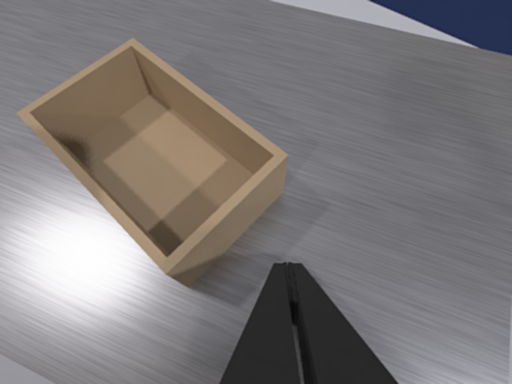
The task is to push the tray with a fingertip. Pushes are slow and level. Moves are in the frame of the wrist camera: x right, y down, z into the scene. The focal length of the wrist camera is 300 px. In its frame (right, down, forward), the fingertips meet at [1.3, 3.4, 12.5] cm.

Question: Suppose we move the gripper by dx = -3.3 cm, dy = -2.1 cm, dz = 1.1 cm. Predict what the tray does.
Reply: It slides along with almost no turn.
